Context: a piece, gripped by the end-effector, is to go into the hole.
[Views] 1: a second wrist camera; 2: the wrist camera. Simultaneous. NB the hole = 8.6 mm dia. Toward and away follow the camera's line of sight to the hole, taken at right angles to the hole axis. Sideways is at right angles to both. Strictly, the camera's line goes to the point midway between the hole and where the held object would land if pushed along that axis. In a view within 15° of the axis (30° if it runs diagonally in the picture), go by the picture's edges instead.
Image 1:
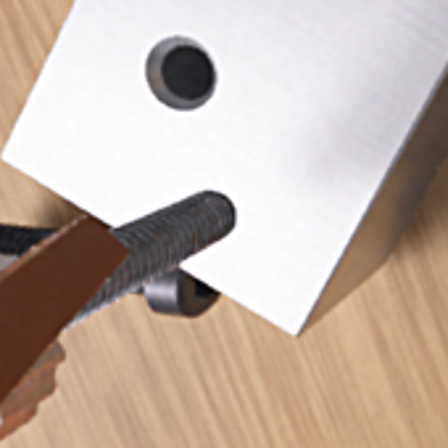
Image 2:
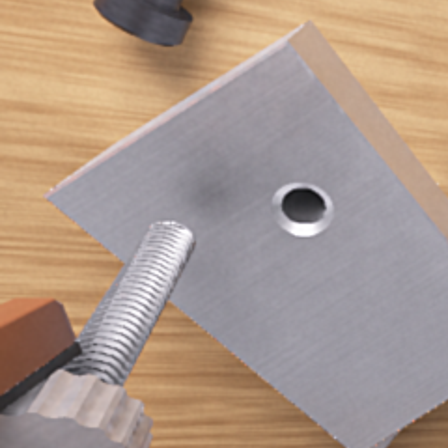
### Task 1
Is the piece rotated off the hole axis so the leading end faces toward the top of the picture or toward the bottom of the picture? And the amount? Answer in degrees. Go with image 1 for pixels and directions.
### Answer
1 degree down

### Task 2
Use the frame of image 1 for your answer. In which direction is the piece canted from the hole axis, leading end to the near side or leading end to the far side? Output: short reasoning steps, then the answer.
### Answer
Leading end at (212, 215)
10 mm back along its center line: (171, 235)
If it were straight, that would be at (163, 238)
The difference has a component of 8.3 px to the near side
At about 7.2 px/mm, that's 8.3 / 7.2 = 1.2 mm
Its tail end leans asin(1.2 / 10) = 7° that way, so its leading end points to the far side
=> Far side

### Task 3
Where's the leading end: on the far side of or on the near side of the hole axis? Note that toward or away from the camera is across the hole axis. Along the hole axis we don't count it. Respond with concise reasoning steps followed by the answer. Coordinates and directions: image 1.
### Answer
Image 1: leading end at (212, 215), hole at (181, 74)
Image 2: leading end at (171, 239), hole at (302, 209)
Let g be the gap along the axis, d the offset away from image 1's camera, and s the offset downward in image 1
s ≈ 20.6 mm
In image 1 it looks 1.0 mm out along the axis: 0.58 g + 0.81 d - 0.1 s = 1.0
In image 2 it looks 12.6 mm out along the axis: 0.41 g - 0.87 d + 0.27 s = 12.6
Solving: g = 10.0 mm, d = -3.4 mm
=> Near side

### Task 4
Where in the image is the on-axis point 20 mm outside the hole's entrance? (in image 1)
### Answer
(77, 96)

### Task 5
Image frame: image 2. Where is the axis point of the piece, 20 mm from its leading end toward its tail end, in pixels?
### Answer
(132, 306)

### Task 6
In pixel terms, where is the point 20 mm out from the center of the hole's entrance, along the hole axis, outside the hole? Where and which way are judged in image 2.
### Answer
(286, 253)

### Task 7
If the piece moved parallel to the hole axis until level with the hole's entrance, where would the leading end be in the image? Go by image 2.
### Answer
(188, 217)

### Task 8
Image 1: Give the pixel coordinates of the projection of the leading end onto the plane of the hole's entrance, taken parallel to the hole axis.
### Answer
(252, 195)
